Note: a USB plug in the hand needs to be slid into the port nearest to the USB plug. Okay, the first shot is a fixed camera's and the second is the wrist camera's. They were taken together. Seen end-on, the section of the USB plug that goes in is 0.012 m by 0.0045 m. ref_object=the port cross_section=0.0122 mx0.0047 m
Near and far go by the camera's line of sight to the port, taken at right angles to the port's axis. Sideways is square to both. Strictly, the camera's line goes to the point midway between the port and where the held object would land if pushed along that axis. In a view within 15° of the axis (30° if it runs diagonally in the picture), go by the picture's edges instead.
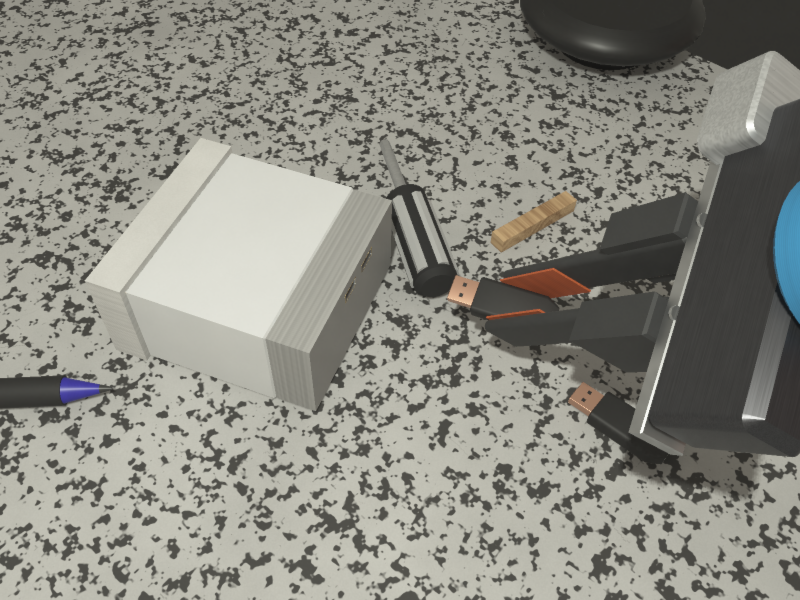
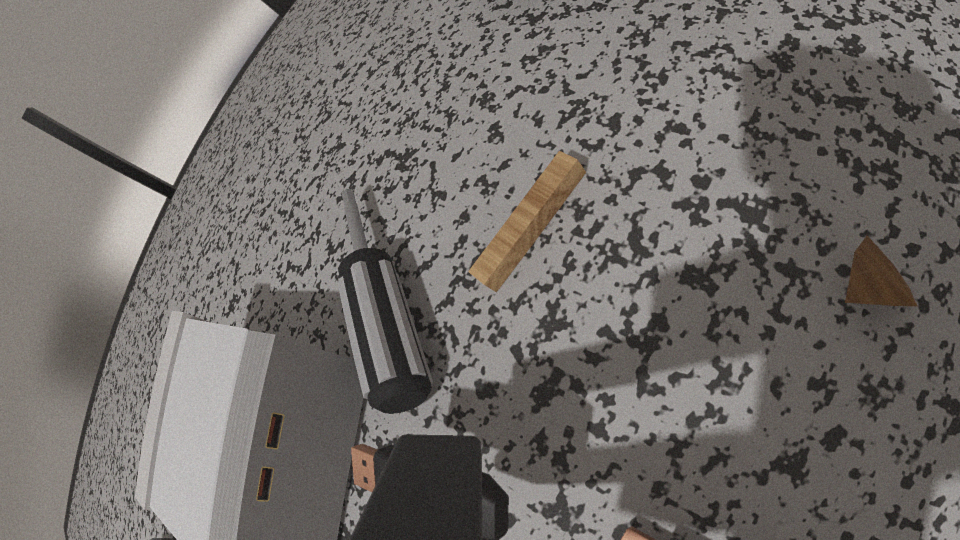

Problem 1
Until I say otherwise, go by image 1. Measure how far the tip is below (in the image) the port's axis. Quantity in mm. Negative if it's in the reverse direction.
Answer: 1

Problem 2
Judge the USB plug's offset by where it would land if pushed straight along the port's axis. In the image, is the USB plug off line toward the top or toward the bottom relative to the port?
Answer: Toward the bottom

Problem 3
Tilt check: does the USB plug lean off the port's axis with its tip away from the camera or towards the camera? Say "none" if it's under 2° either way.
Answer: Away

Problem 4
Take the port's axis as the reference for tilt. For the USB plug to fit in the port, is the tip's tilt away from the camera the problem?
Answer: Yes

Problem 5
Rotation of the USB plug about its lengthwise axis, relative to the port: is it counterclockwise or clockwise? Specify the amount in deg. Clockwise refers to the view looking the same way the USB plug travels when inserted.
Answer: 21° counterclockwise
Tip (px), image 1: (451, 288)
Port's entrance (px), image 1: (366, 259)
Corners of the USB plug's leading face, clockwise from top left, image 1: (455, 274), (456, 278), (447, 301), (446, 298)
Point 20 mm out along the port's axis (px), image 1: (406, 271)
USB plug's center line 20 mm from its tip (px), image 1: (492, 300)
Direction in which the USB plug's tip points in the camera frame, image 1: [-0.92, -0.29, 0.25]
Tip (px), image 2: (358, 463)
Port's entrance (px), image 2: (274, 431)
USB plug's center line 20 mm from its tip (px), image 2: (406, 484)
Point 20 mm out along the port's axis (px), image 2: (307, 445)
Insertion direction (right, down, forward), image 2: [-0.83, 0.02, 0.55]
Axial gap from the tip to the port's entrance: 43 mm
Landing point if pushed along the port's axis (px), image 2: (279, 432)
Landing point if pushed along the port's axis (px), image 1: (366, 262)
